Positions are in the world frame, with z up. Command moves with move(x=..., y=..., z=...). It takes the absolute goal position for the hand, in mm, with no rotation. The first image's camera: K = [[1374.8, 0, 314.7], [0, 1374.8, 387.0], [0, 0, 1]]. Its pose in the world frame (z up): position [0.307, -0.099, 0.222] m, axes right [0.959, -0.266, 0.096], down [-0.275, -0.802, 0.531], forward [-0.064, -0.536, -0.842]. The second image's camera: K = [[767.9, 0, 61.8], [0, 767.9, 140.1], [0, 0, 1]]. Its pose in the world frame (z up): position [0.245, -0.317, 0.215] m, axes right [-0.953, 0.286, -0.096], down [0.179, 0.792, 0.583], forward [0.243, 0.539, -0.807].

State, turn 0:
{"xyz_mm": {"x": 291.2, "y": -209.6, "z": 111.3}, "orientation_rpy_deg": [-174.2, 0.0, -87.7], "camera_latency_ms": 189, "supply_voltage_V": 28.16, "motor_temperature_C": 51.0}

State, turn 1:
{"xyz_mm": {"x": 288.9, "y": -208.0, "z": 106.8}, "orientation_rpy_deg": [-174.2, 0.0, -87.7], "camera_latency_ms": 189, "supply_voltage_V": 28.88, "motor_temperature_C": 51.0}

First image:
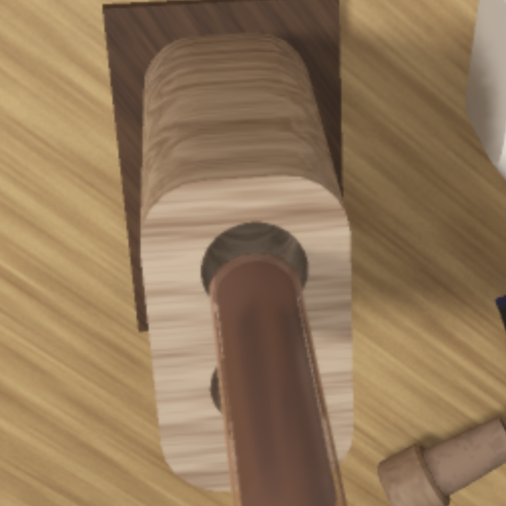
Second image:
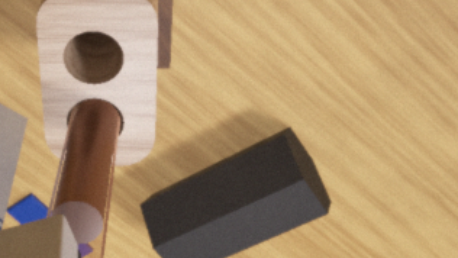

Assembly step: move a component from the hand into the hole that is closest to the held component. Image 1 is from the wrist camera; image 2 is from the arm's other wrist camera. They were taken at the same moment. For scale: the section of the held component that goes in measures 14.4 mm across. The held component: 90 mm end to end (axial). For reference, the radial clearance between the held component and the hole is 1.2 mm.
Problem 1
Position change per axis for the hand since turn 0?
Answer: {"x": -2.3, "y": 1.6, "z": -4.5}
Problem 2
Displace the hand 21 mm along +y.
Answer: move(x=288.9, y=-187.0, z=106.8)
